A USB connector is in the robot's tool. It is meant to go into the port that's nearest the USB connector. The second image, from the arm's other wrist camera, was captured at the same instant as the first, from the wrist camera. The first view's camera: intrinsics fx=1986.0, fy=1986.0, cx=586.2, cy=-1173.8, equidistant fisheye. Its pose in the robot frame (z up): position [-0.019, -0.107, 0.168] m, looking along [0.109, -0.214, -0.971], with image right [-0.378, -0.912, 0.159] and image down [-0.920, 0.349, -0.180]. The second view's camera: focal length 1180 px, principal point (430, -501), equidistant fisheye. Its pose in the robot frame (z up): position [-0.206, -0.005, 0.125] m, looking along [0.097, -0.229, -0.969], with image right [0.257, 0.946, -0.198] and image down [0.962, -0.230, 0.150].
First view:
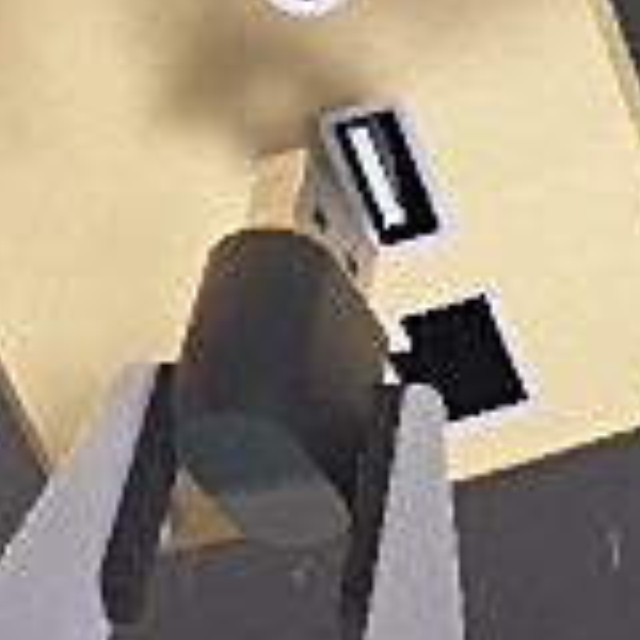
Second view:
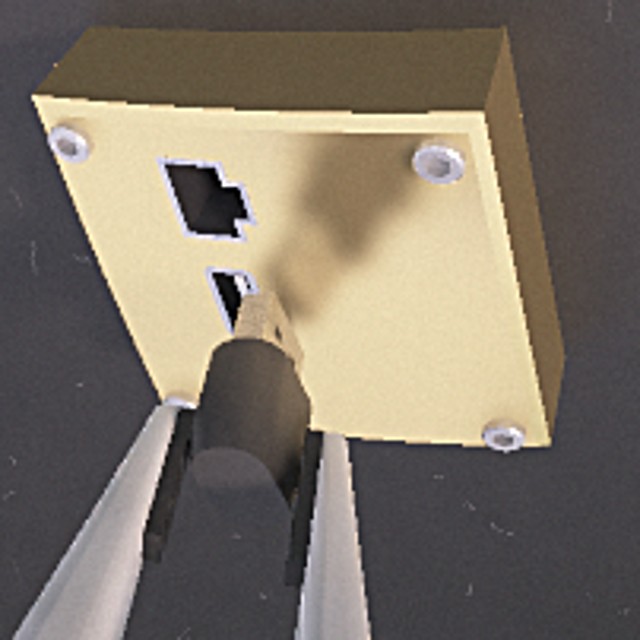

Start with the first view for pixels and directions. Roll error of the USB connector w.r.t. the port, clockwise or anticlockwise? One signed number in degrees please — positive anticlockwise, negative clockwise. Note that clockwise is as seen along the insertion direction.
8.0
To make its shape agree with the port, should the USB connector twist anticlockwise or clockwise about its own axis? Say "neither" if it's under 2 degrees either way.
Clockwise
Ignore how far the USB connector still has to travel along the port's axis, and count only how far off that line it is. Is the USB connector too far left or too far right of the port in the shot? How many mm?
Left, 5.6 mm
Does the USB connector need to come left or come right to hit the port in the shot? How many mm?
Right, 5.6 mm
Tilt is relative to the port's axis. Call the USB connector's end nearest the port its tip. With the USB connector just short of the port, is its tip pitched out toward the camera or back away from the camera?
Out toward the camera
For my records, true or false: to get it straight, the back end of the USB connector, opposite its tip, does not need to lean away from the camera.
True
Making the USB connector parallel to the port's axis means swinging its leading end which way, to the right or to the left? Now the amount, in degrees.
Left, 10.2 degrees
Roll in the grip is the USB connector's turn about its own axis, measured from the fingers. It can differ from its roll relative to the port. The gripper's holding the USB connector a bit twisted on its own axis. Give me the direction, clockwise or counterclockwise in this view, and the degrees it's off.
Counterclockwise, 25.3°
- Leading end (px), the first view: (319, 205)
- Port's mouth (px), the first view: (387, 178)
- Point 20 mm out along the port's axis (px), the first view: (407, 303)
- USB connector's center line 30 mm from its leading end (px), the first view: (264, 466)
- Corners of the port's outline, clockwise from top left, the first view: (330, 124), (393, 106), (443, 230), (382, 247)
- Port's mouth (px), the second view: (240, 304)
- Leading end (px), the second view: (273, 324)
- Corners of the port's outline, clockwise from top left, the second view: (210, 271), (246, 274), (269, 336), (234, 332)
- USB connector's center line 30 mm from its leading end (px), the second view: (241, 480)
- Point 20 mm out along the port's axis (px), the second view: (188, 409)
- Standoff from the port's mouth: 2.7 mm
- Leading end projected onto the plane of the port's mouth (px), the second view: (279, 311)
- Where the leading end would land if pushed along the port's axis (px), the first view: (317, 190)
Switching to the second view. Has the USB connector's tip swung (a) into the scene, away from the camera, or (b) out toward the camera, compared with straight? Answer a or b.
a
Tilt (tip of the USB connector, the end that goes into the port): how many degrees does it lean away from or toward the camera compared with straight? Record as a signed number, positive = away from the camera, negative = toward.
12.2°
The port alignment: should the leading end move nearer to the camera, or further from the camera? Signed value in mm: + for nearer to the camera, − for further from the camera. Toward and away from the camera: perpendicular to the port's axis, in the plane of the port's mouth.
-2.1
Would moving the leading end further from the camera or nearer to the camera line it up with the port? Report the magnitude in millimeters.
Further, 2.1 mm
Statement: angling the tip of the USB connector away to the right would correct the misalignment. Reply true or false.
true
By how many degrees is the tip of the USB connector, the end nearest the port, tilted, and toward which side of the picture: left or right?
7.1° to the left
